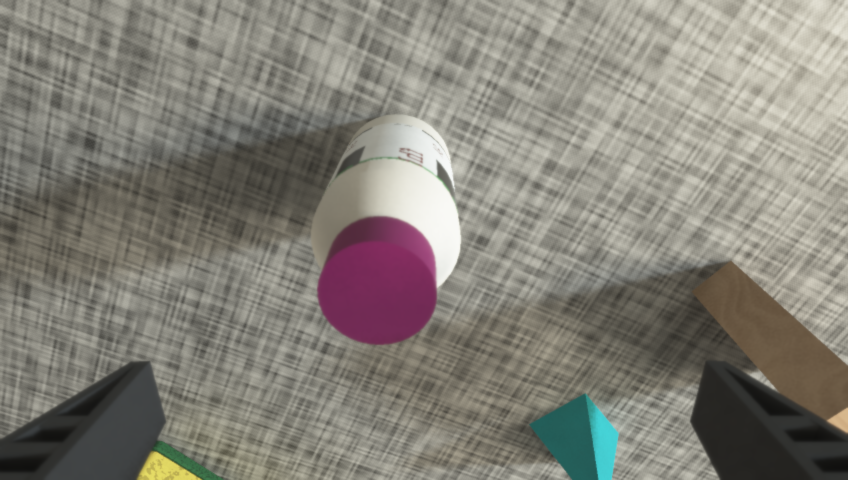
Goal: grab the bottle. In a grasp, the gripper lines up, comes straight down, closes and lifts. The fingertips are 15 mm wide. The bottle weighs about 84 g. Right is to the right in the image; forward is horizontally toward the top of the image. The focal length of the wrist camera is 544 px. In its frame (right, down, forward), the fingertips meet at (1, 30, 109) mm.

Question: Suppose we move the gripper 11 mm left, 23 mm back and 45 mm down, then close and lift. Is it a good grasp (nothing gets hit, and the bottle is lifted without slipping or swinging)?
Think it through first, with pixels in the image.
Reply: Open fingertips: (205, 351) and (573, 351)
Their height above the table: 78 mm
Way in: clear.
Between the pads: nothing. They close 8 mm to the side of it.
Answer: No
